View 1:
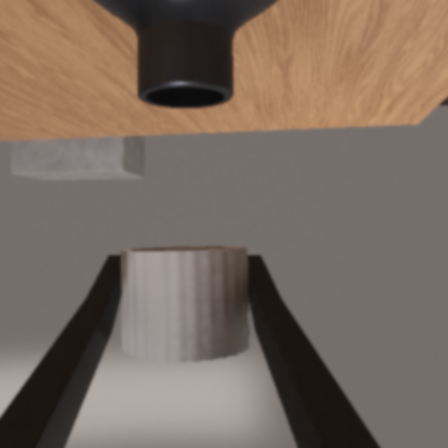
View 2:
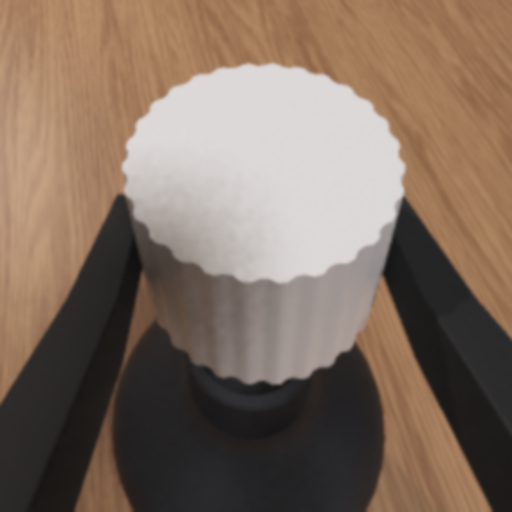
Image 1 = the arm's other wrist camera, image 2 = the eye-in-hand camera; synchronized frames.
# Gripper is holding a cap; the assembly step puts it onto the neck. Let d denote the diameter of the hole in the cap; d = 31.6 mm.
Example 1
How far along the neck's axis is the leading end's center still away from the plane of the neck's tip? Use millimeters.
46.0 mm
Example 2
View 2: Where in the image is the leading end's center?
(260, 267)
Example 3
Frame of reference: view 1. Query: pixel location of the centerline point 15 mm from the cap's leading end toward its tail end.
(185, 301)
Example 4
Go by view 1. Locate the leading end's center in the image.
(184, 248)
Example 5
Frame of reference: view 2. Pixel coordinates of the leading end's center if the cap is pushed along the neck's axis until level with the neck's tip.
(253, 382)
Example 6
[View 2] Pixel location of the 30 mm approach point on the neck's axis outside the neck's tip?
(254, 265)
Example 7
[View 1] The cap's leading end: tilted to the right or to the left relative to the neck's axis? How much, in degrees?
Left, 1.4°
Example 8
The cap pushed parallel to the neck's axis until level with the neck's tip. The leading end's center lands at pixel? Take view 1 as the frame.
(184, 89)
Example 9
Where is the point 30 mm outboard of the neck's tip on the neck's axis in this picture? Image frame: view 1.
(185, 194)
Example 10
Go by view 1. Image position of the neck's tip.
(185, 97)
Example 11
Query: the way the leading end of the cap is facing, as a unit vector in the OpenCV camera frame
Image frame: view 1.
[-0.02, -1.00, 0.07]
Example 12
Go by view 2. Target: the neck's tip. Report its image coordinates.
(250, 337)
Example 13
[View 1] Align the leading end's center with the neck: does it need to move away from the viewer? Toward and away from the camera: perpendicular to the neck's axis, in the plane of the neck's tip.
Yes
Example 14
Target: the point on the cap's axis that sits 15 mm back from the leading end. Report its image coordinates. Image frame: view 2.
(261, 210)
